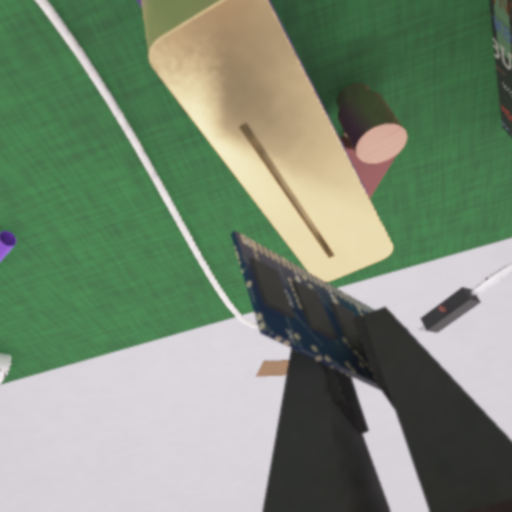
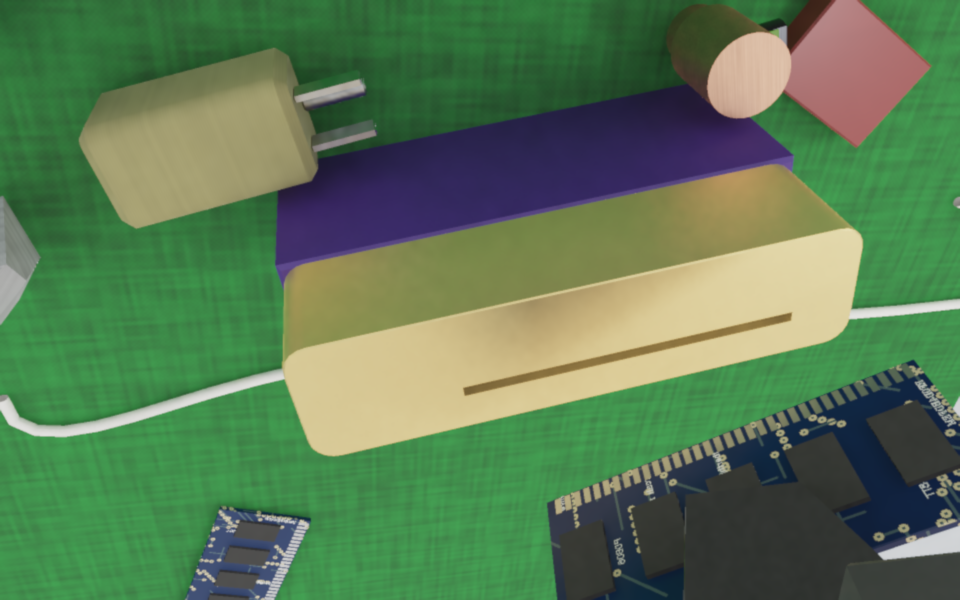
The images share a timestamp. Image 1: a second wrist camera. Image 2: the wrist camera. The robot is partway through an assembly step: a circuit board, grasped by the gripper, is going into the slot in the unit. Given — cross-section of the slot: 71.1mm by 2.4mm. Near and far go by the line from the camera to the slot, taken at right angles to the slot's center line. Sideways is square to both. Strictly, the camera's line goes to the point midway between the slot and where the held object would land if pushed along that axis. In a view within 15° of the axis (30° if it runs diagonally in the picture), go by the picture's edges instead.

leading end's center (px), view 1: x=327, y=285
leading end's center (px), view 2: x=721, y=437
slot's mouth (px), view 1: x=293, y=200
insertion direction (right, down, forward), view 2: [-0.19, -0.57, 0.80]
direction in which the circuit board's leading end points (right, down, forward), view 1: [-0.11, -0.54, 0.83]
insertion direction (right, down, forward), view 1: [-0.12, -0.69, 0.71]
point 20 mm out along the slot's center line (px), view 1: x=312, y=252
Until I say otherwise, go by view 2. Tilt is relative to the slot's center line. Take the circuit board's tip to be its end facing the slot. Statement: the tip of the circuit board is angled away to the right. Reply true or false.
true
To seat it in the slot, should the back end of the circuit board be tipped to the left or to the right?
right
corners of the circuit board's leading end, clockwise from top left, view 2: x=553, y=499, x=904, y=361, x=907, y=368, x=556, y=504
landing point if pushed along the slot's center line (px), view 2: x=667, y=347
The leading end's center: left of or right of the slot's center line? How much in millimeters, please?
right, 7.2 mm
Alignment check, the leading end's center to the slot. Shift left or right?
left
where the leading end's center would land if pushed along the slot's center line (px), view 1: x=301, y=215
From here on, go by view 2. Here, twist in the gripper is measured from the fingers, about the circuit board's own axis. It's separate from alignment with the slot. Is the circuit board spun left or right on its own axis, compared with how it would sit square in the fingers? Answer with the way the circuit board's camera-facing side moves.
left
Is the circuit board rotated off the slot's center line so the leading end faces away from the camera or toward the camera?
away
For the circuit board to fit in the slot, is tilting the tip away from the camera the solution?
No
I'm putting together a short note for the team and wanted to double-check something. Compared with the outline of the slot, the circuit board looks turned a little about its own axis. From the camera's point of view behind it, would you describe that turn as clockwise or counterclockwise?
Counterclockwise
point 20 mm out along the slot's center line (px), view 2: x=666, y=420
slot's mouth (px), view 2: x=630, y=353
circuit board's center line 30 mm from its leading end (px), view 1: x=371, y=376
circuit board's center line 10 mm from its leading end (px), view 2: x=736, y=476
